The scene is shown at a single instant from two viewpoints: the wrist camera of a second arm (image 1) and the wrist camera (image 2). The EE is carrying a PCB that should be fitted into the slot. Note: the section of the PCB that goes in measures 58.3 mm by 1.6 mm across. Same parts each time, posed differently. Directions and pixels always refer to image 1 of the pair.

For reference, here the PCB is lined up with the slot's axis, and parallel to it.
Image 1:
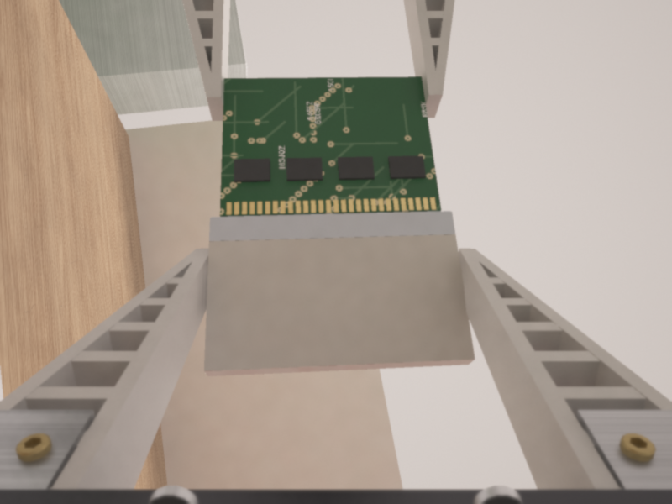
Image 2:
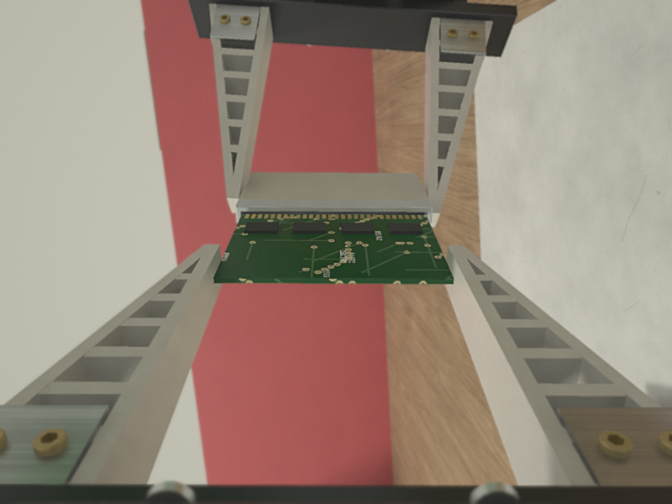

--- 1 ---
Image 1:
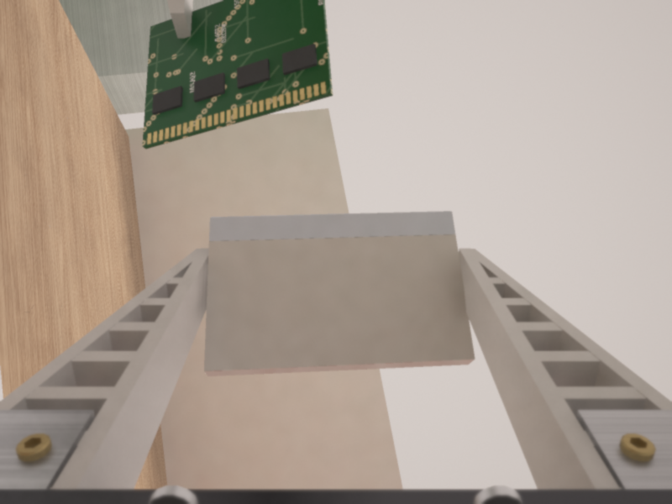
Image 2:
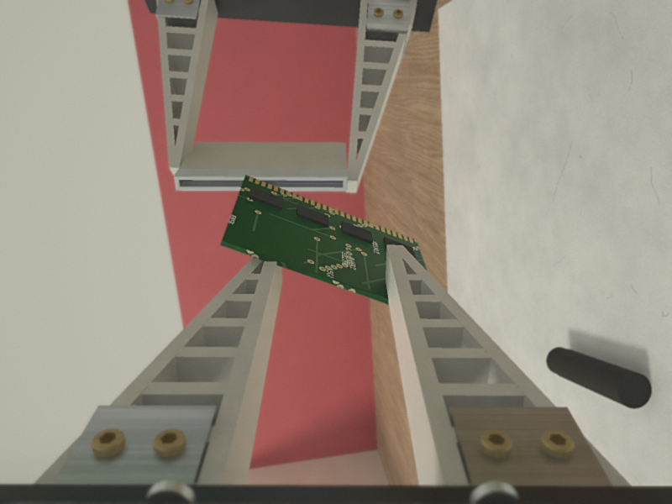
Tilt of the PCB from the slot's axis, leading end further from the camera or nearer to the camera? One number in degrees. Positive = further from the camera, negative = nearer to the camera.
1.5

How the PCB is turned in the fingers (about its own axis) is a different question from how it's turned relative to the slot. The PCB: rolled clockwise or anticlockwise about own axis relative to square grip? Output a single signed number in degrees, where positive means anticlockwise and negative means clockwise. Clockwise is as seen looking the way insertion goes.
-22.6
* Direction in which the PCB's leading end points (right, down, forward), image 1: [0.07, 0.92, -0.38]
